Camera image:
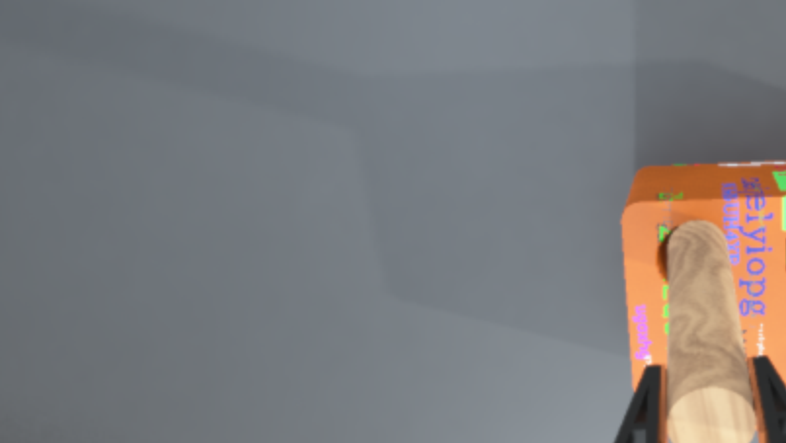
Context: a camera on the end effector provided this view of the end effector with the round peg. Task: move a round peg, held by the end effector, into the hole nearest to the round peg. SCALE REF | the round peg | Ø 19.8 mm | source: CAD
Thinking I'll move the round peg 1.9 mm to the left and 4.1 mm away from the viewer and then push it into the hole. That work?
Not yet. Tilt the round peg's rear end 5.7 degrees toward the viewer, pivoting on its tip. Then make that move, and guide it straight in.
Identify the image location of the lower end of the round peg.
(697, 248)
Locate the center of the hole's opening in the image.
(692, 259)
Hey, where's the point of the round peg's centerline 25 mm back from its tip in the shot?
(700, 279)
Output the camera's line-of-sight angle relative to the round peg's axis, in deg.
22.5
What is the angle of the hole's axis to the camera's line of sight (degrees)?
17.5
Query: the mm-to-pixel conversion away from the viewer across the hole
2.9
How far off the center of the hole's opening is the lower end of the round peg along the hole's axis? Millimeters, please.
1.2 mm
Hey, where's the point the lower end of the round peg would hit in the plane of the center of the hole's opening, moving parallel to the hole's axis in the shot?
(697, 247)
